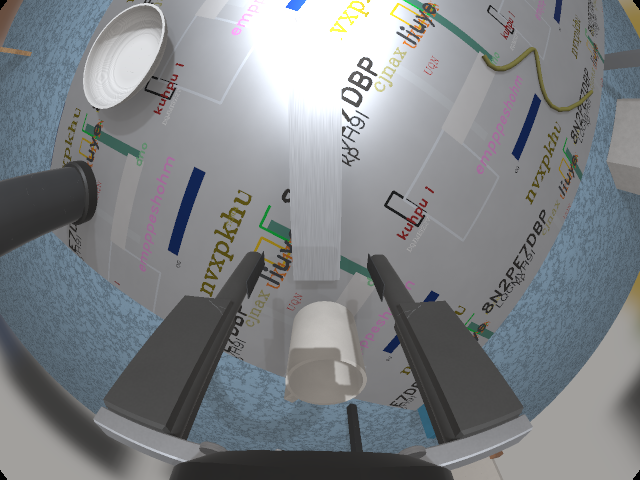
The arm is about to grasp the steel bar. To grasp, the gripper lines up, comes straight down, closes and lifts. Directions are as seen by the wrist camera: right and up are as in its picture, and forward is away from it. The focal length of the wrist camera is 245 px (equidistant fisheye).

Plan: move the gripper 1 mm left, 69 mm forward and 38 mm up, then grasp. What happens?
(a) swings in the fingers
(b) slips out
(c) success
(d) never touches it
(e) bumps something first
a
